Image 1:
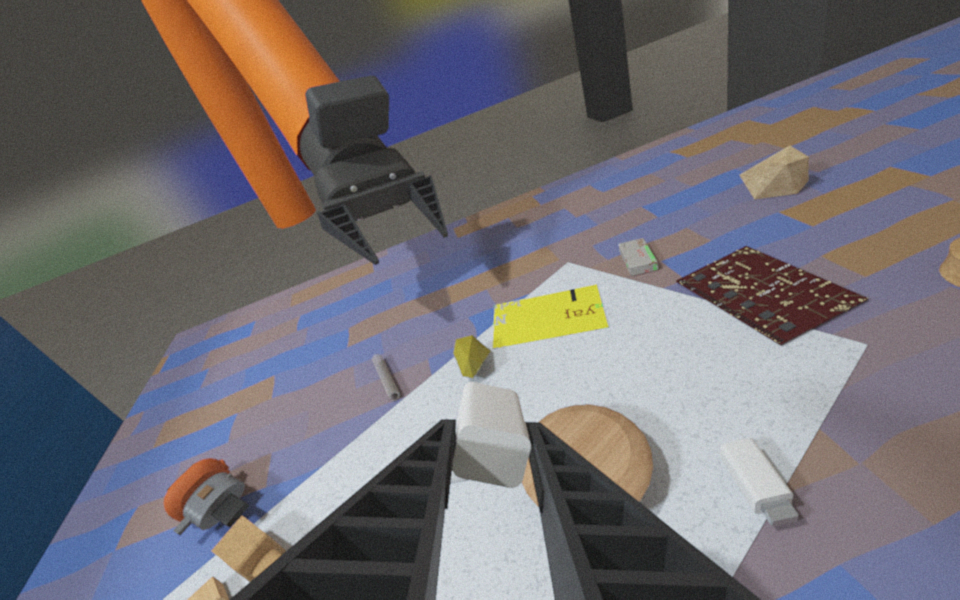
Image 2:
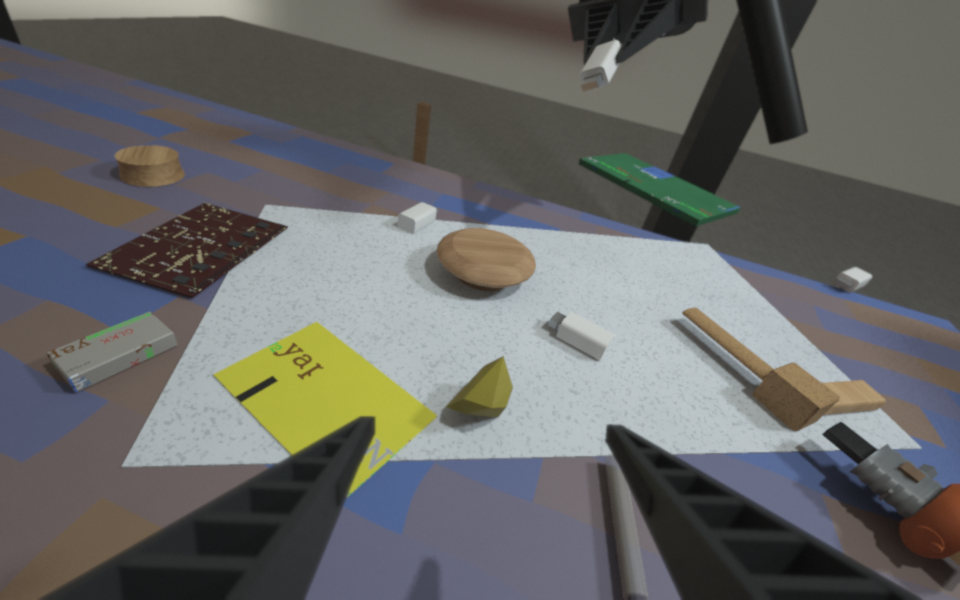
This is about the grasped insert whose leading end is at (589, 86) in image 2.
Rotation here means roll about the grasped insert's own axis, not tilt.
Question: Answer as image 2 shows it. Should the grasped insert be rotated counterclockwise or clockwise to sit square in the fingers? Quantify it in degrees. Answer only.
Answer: clockwise, 10 deg
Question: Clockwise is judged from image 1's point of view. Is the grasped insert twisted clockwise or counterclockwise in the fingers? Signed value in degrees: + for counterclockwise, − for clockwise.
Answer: -10
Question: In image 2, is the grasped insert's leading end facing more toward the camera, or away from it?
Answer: toward
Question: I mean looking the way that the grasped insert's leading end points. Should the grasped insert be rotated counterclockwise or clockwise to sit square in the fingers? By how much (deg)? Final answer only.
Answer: counterclockwise, 10 deg
